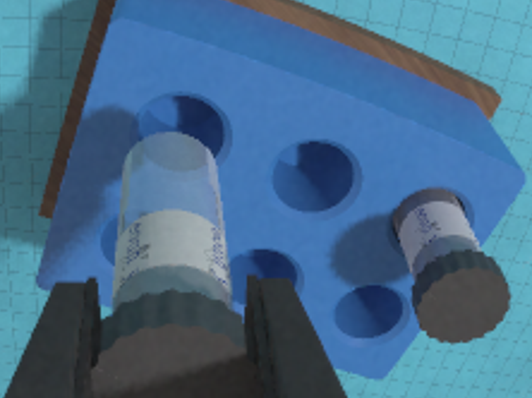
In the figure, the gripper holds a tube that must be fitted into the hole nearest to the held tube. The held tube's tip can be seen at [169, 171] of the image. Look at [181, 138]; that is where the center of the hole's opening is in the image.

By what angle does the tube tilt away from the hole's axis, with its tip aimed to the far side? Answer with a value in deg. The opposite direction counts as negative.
+1

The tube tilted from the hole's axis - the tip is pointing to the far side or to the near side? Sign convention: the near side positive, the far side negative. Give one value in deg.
-1

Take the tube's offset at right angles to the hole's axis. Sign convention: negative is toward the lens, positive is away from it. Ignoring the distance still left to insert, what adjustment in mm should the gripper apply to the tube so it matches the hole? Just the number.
7.7

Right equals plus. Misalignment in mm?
-2.2 mm

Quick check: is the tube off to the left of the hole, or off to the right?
It's off to the left.

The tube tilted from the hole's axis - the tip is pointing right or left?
Left

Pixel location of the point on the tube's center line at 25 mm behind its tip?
[171, 236]

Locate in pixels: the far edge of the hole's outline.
[179, 175]

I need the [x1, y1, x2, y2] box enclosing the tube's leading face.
[128, 134, 211, 206]

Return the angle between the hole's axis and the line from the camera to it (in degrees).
28

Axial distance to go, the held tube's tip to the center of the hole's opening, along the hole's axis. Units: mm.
30.5 mm

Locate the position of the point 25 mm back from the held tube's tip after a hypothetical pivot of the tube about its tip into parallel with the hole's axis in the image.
[165, 238]

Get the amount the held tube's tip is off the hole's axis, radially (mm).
8.0
